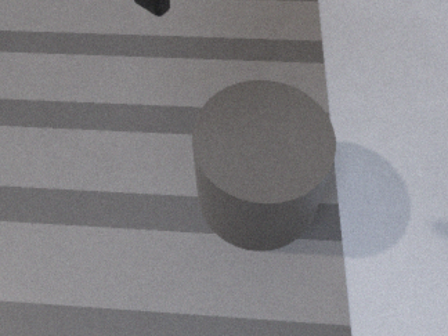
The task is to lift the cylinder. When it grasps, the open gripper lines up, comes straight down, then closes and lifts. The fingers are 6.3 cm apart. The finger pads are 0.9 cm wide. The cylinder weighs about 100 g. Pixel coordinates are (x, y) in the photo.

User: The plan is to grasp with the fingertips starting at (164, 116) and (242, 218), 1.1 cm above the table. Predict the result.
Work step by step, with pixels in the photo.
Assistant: Way in: a finger hits the cylinder at (239, 185).
Answer: A finger hits the cylinder on the way in.
